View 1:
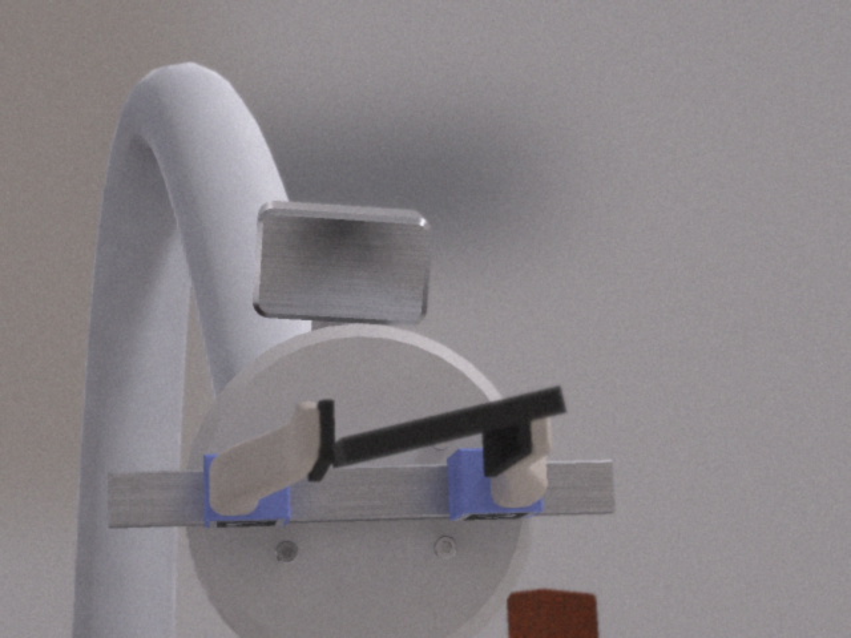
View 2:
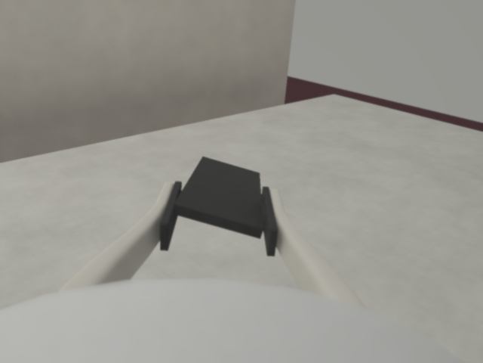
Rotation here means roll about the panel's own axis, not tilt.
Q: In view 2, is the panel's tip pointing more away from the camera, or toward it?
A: away
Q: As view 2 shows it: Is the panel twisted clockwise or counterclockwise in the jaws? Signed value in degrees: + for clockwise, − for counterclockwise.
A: 12
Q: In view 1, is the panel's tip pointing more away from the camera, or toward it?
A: toward
